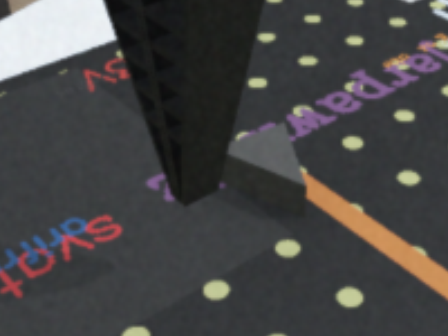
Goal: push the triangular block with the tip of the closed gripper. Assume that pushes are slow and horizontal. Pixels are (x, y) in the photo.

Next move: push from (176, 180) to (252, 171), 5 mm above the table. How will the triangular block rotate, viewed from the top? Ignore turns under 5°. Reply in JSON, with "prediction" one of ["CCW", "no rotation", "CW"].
{"prediction": "CW"}
